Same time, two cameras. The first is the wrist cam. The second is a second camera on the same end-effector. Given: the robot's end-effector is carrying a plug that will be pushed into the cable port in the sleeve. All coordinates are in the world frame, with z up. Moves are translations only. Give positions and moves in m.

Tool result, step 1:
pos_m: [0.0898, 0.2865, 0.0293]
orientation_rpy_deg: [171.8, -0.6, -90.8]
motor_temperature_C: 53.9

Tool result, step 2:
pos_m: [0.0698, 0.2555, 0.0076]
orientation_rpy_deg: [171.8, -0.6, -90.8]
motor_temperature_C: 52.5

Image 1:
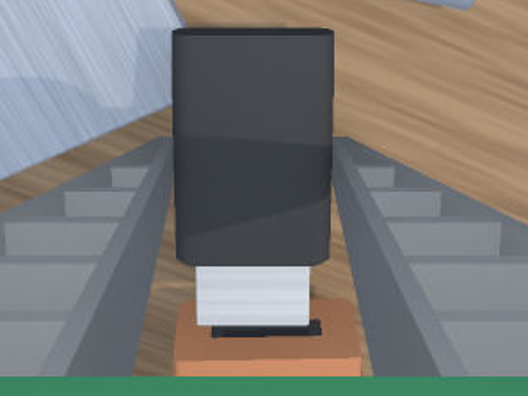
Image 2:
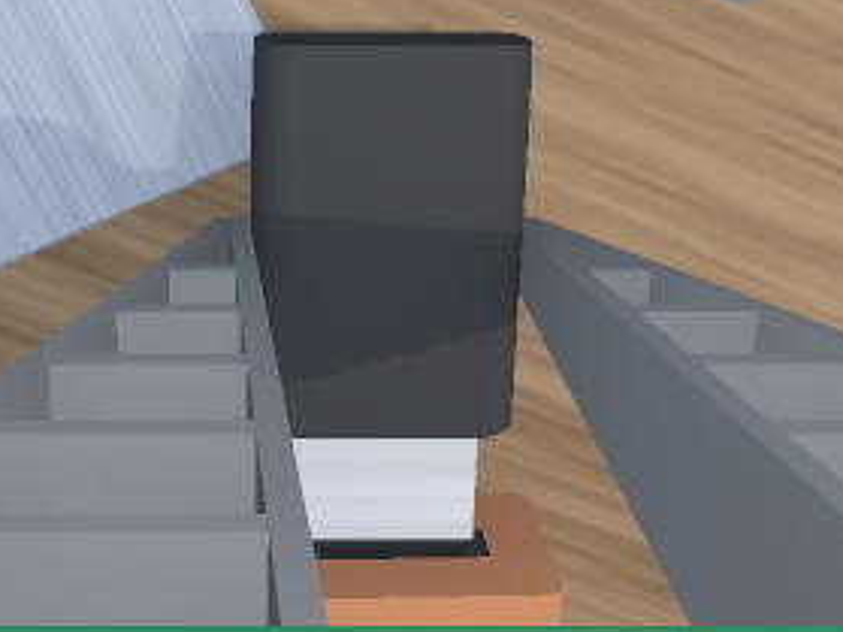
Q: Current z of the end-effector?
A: 0.0076
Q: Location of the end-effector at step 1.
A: [0.0898, 0.2865, 0.0293]
